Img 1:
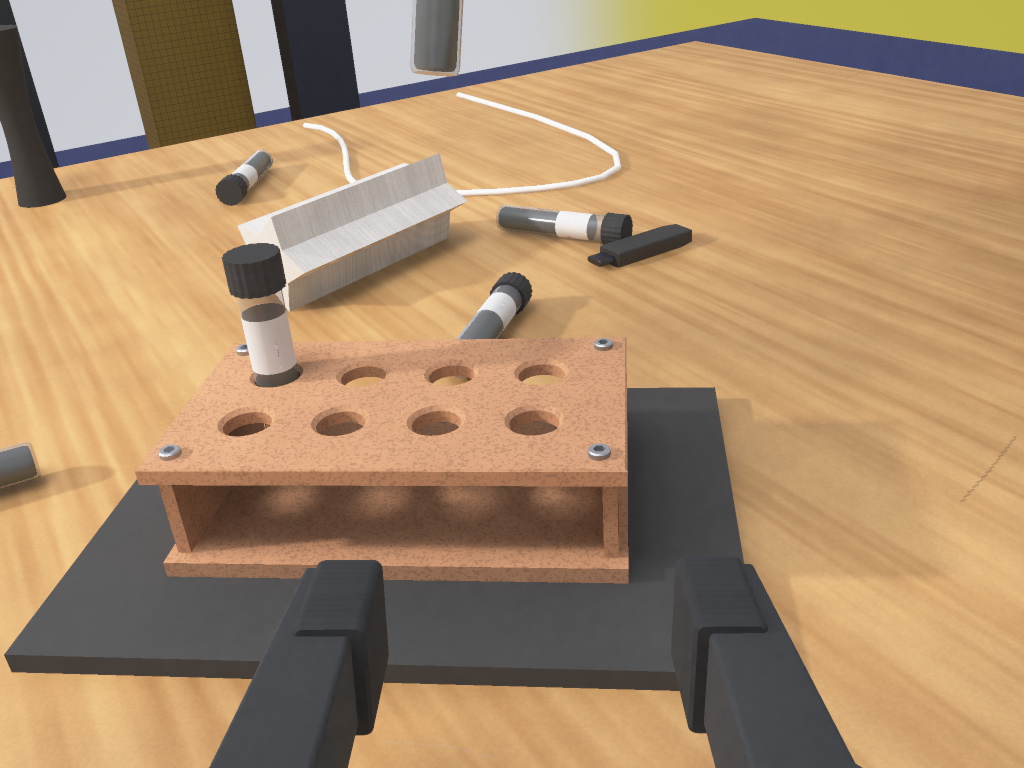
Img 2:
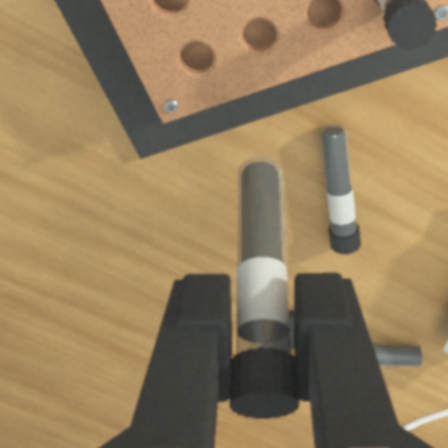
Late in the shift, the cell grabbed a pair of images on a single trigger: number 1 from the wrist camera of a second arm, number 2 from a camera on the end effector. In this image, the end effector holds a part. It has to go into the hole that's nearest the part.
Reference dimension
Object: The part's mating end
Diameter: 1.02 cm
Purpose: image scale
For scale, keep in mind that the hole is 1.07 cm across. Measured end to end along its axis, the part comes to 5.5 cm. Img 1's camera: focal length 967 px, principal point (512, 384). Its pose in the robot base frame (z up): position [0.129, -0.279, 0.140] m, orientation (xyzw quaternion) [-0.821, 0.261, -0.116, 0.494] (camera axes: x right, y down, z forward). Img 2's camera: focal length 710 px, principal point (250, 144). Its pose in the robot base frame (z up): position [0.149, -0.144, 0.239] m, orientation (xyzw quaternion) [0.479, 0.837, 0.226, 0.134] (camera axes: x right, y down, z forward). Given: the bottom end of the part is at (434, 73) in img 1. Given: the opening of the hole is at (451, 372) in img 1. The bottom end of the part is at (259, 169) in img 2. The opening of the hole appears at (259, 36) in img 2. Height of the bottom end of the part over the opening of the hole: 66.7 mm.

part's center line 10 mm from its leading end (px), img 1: (437, 22)
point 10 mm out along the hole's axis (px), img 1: (446, 334)
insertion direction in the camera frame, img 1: [0.07, 0.87, 0.49]
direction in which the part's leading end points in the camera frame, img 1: [-0.06, 0.97, 0.22]
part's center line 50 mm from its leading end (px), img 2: (263, 377)
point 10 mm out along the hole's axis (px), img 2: (259, 49)
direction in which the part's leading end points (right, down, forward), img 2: [-0.01, -0.75, 0.66]
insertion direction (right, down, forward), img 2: [0.01, -0.51, 0.86]
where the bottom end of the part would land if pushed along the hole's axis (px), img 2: (258, 55)
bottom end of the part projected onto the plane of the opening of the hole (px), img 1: (464, 360)
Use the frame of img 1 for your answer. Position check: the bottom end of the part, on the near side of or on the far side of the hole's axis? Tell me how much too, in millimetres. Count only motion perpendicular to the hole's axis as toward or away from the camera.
far side, 5.2 mm
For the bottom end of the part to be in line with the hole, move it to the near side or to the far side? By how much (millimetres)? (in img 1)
near side, 5.2 mm
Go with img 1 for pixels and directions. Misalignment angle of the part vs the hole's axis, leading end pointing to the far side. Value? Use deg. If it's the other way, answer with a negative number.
-16
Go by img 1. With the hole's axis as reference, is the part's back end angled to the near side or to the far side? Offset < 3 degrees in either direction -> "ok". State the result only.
far side
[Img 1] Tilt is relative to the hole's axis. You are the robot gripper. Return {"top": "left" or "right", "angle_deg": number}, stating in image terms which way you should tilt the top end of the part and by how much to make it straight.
{"top": "left", "angle_deg": 9}
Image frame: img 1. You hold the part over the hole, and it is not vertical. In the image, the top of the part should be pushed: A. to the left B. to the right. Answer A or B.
A
